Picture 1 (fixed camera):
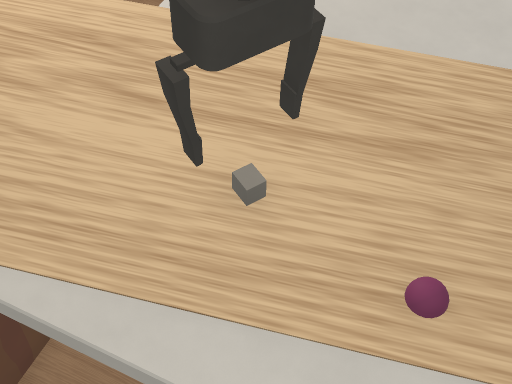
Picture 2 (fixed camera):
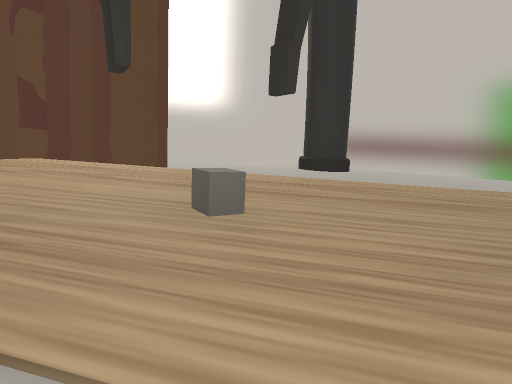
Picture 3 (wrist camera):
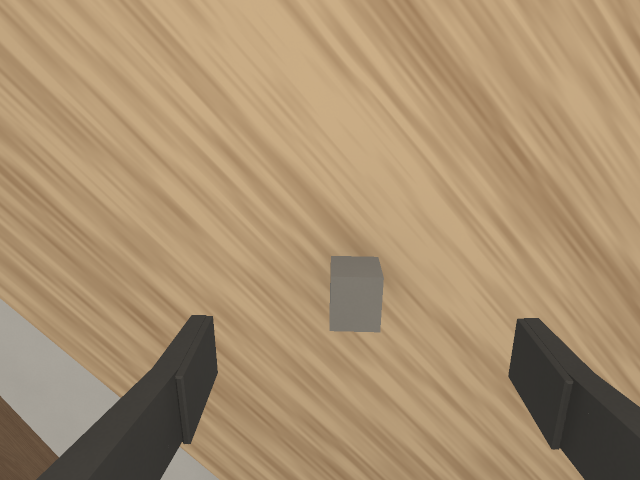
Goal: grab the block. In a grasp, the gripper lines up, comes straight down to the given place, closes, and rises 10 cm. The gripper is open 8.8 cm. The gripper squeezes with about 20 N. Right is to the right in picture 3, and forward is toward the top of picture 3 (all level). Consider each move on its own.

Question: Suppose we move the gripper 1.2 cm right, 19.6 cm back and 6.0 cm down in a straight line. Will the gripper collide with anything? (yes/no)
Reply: yes

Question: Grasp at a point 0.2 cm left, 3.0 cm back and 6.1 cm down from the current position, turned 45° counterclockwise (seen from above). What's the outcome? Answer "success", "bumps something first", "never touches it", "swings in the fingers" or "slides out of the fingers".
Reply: slides out of the fingers

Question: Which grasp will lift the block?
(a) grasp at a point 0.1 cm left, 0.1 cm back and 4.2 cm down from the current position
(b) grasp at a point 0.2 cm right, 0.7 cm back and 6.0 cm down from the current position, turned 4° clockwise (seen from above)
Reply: (b)

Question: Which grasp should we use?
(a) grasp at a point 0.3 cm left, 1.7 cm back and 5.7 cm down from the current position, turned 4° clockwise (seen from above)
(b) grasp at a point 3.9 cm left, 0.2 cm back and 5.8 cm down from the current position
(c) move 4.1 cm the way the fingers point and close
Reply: (a)

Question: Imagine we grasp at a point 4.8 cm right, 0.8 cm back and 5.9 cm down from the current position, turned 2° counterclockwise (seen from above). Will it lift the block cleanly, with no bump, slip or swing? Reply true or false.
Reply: false

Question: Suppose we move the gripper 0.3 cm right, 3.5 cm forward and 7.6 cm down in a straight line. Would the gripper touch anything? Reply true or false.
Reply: true
